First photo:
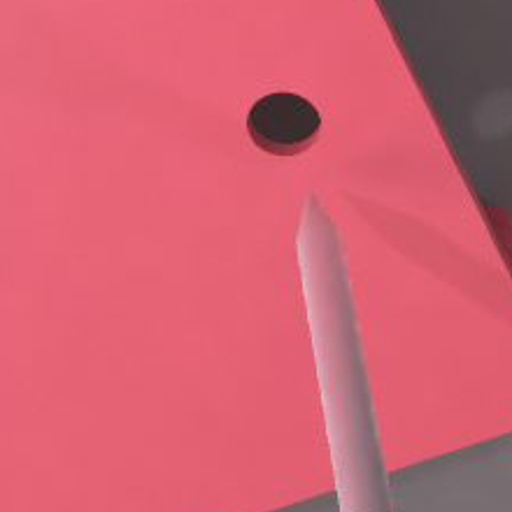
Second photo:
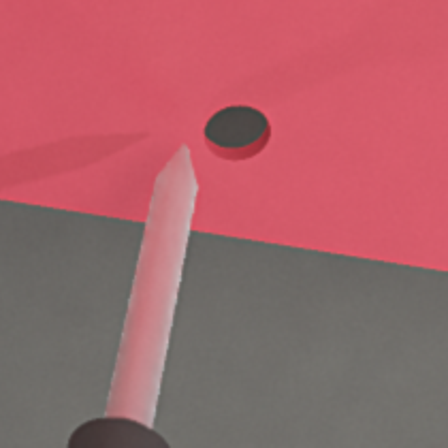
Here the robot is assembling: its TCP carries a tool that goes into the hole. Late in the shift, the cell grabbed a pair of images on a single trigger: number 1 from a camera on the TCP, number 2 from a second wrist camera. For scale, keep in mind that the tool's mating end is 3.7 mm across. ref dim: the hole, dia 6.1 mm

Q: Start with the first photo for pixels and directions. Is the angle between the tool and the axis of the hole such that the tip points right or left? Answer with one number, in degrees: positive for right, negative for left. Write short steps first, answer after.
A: Tip at [310, 195]
30 mm back along its center line: [361, 480]
If it were straight, that would be at [285, 434]
The difference has a component of 82.5 px right
At about 14.41 px/mm, that's 82.5 / 14.41 = 5.7 mm
Its back end leans asin(5.7 / 30) = 11° that way, so its tip points left
=> -11
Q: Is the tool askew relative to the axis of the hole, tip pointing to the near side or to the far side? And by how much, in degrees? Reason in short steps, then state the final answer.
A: Tip at [310, 195]
30 mm back along its center line: [361, 480]
If it were straight, that would be at [285, 434]
The difference has a component of 45.4 px to the far side
At about 11.3 px/mm, that's 45.4 / 11.3 = 4.0 mm
Its back end leans asin(4.0 / 30) = 8° that way, so its tip points to the near side
=> near side, 8°
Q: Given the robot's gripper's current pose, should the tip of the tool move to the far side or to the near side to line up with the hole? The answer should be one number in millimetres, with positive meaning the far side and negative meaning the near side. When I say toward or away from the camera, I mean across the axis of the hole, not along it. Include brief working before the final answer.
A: The first photo: tip at [310, 195], hole at [284, 124]
The second photo: tip at [184, 146], hole at [237, 133]
Let g be the gap along the axis, d the offset away from the first photo's camera, and s the offset to the right in the first photo
s ≈ 2.9 mm
In the first photo it looks 5.4 mm out along the axis: 0.52 g + 0.85 d - 0.01 s = 5.4
In the second photo it looks 0.2 mm out along the axis: 0.59 g - 0.67 d + 0.45 s = 0.2
Solving: g = 3.2 mm, d = 4.4 mm
=> -4.4
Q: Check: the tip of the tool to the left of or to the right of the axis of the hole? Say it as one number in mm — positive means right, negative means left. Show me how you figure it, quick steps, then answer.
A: Tip at [310, 195], hole at [284, 124]
Gap along the axis ≈ 3.2 mm
Pushed straight in, it lands at [313, 174]
Its miss has a component of 34.7 px right
Scale that way ≈ 12.15 px/mm
Offset = 34.7 / 12.15 = 2.9 mm
=> +2.9
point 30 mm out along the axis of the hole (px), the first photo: [253, 348]
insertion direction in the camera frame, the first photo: [0.01, -0.46, 0.89]
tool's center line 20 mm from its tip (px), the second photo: [153, 298]
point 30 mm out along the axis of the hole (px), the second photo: [288, 359]
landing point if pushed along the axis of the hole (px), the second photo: [180, 125]
